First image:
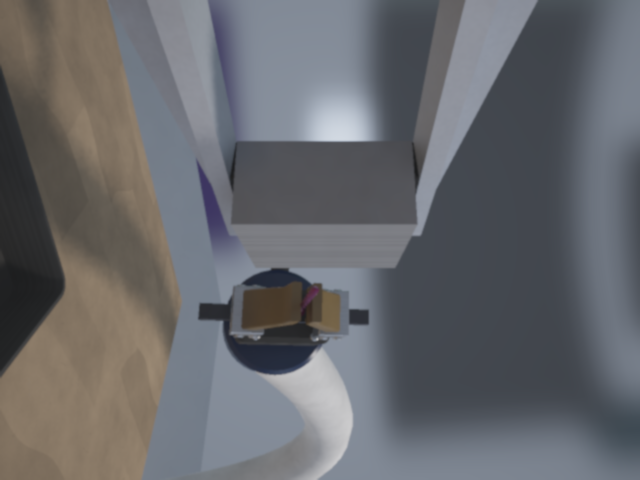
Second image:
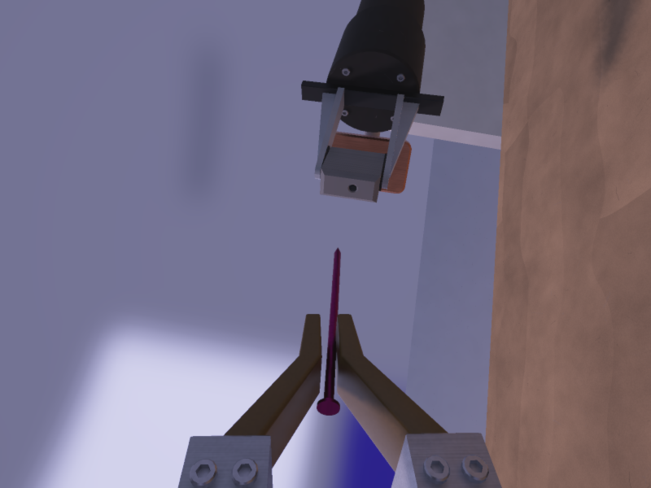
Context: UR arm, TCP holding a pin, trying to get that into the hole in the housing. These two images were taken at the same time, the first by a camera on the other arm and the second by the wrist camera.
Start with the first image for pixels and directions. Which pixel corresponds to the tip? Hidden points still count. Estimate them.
(316, 288)
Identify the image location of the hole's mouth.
(315, 238)
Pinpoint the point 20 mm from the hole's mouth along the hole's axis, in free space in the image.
(317, 261)
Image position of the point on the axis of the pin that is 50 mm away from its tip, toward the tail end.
(303, 304)
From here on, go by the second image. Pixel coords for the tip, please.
(337, 247)
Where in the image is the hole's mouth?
(352, 188)
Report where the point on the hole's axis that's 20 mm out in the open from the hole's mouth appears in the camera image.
(346, 208)
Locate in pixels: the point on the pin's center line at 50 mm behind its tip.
(332, 332)
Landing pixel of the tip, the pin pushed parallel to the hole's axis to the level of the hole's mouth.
(355, 189)
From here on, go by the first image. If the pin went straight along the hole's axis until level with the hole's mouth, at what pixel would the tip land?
(310, 239)
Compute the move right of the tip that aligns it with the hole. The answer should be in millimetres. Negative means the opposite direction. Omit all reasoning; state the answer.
+1.3
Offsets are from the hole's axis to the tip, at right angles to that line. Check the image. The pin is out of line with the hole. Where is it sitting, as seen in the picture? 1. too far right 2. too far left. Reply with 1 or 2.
2
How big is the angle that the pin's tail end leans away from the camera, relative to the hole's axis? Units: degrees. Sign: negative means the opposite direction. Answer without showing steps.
+5
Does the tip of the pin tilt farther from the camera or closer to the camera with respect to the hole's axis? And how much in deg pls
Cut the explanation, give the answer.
closer, 5°
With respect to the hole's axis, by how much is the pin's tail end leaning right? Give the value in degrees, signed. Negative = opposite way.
-7
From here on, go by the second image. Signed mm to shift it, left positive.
1.3 mm
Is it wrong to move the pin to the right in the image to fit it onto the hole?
Yes
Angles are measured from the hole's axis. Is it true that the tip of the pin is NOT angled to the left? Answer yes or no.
no
